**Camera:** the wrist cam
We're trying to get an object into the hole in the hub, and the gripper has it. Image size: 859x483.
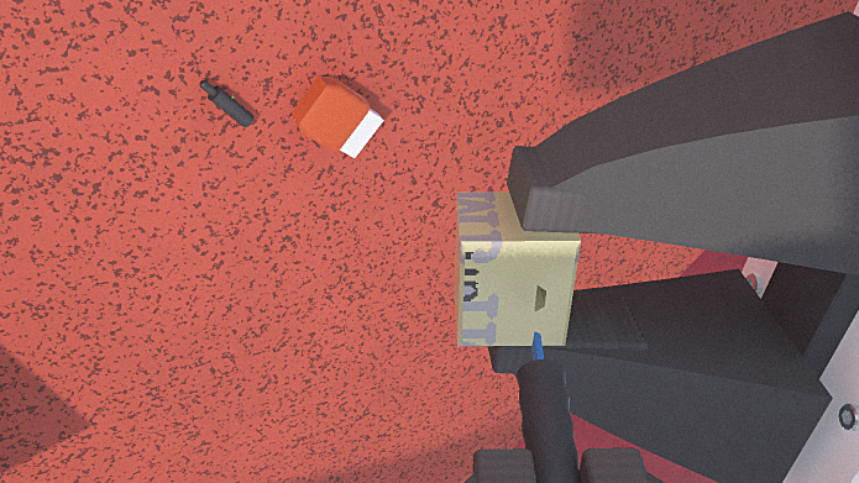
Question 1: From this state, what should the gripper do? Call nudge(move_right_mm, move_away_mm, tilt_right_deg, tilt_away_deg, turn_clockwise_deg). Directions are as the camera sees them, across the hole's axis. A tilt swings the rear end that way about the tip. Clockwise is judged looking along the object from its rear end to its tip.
nudge(2.1, -3.6, 3, -11, 0)

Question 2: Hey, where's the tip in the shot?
(536, 339)

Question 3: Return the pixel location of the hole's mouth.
(540, 298)

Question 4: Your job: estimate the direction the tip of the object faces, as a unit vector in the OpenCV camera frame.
[0.00, -0.75, 0.67]

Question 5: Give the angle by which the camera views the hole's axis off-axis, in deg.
39

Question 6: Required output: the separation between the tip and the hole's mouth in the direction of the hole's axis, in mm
5.8

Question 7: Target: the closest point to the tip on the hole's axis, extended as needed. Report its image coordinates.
(545, 320)

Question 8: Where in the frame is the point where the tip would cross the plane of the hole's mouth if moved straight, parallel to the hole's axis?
(531, 317)
